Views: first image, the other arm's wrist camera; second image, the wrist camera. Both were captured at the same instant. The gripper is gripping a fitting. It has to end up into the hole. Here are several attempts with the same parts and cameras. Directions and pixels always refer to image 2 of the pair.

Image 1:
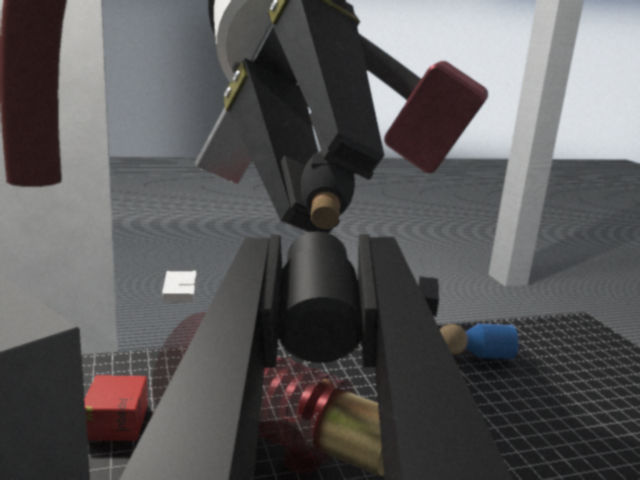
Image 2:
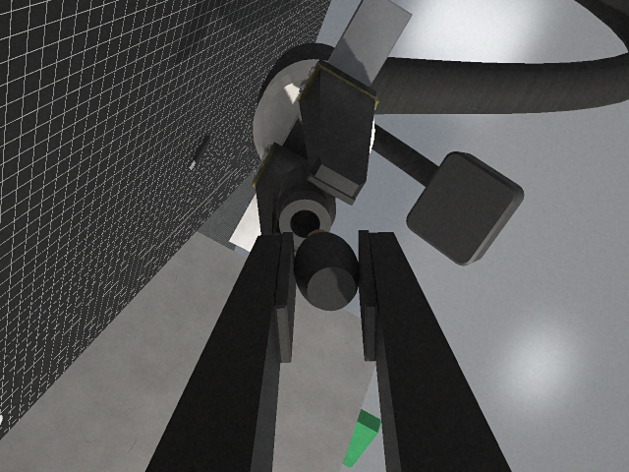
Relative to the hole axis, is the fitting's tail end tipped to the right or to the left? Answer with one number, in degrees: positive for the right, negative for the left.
6

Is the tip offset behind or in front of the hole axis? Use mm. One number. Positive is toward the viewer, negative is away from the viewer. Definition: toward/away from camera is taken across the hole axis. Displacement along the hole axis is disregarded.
1
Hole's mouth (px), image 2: (305, 224)
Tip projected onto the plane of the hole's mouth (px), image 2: (319, 222)

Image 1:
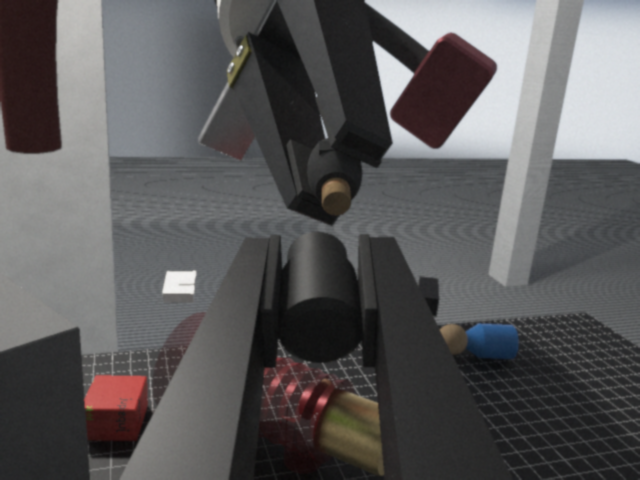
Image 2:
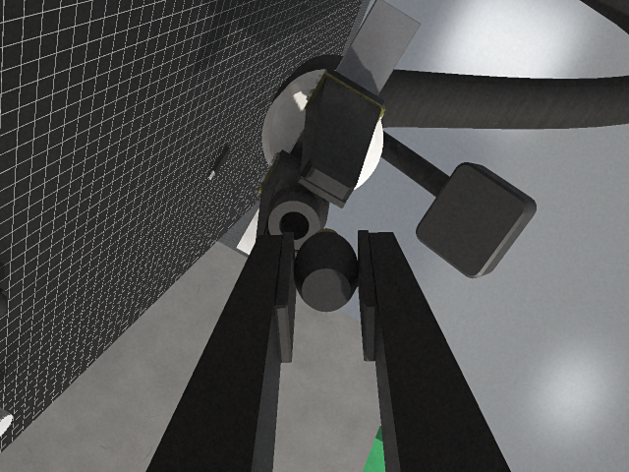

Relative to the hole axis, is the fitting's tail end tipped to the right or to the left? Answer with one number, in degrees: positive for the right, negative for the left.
3

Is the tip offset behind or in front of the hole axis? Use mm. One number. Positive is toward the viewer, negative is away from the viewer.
3
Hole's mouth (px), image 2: (294, 225)
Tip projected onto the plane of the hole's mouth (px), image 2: (328, 224)

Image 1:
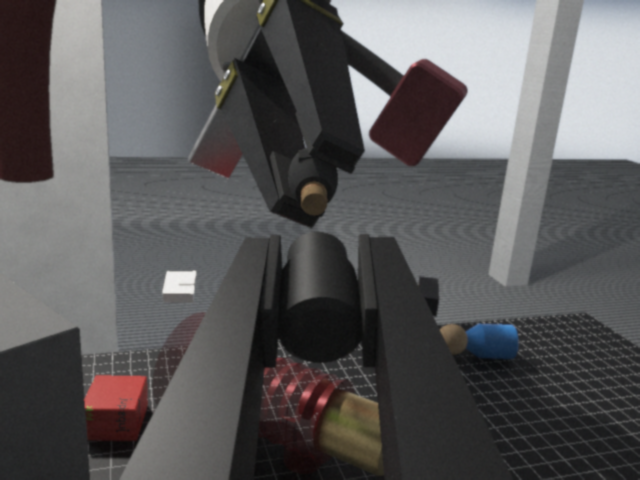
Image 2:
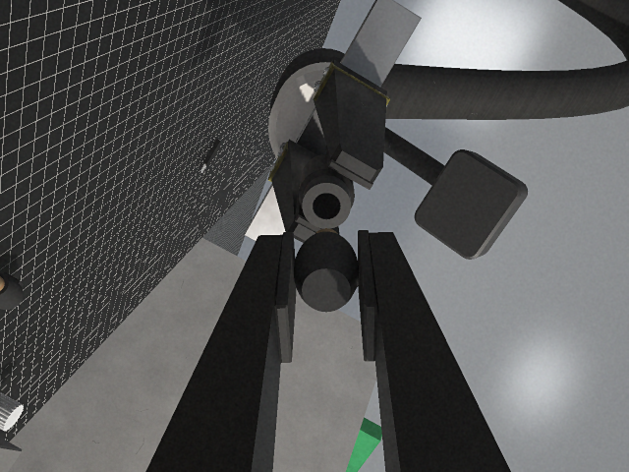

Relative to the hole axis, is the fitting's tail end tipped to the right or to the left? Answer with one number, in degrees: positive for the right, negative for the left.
0

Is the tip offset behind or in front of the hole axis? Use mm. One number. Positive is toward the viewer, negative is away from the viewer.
0
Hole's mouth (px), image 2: (326, 206)
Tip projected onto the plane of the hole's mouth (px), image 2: (326, 206)

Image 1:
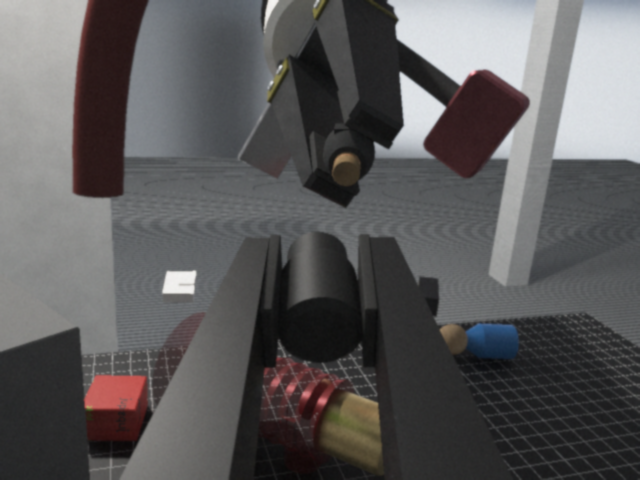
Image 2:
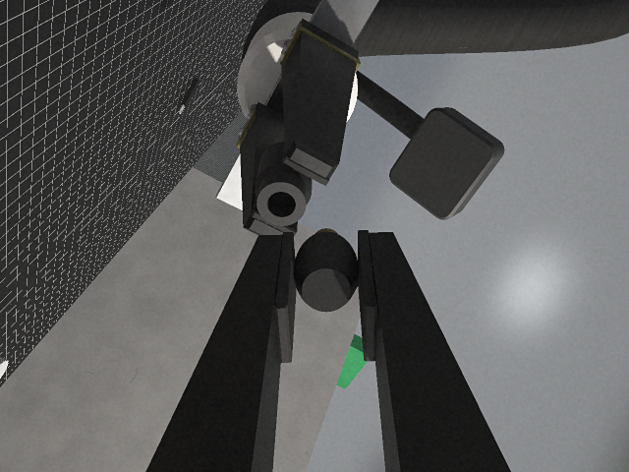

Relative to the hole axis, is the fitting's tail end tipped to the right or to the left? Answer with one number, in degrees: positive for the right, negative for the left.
-1

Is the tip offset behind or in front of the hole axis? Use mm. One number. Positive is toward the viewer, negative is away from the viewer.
3
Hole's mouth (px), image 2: (281, 204)
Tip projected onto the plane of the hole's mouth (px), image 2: (326, 197)
